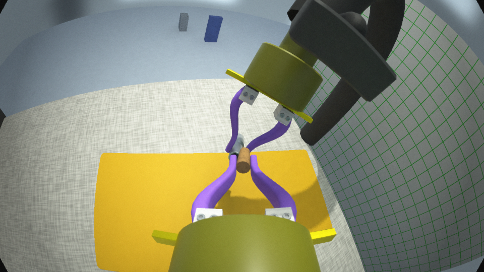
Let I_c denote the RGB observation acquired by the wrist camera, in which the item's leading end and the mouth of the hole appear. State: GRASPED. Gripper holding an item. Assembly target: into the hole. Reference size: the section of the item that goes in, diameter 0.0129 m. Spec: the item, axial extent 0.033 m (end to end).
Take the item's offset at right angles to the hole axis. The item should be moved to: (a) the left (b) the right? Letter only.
a

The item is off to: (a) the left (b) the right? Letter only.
b

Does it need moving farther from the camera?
Yes.

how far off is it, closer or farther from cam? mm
closer, 20 mm
